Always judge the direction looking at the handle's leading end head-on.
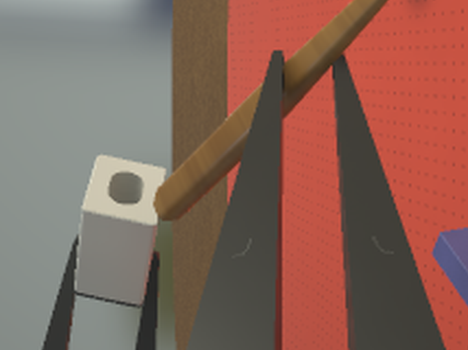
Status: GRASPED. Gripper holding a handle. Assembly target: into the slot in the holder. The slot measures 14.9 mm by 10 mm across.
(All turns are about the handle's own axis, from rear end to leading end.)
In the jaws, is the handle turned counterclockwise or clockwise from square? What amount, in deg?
Clockwise, 34°
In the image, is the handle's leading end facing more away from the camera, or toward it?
Away
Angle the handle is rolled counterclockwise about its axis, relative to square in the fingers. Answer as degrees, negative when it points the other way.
-34
